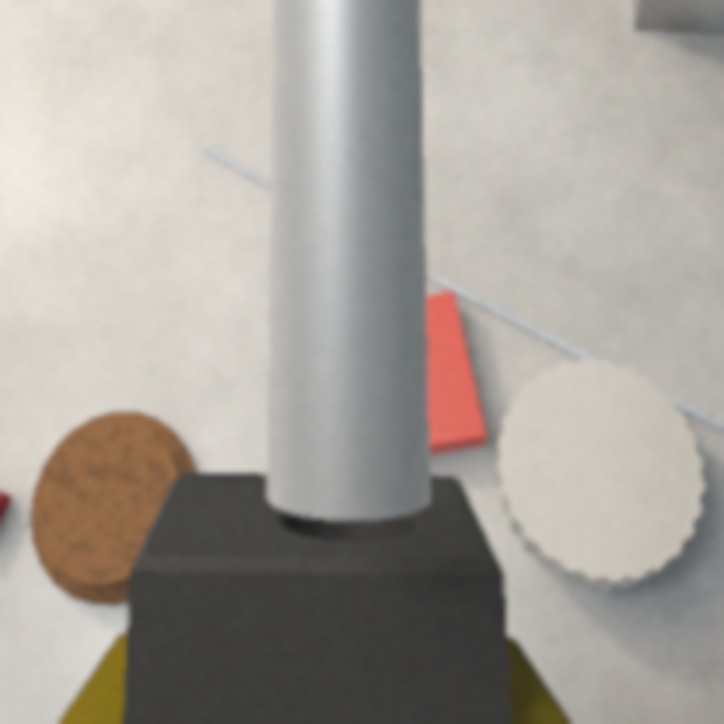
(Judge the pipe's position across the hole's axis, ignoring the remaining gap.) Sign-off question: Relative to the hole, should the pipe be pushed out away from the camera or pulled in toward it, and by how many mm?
Out away from the camera, 30 mm
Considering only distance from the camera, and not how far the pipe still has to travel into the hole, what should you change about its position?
Move it farther from the camera
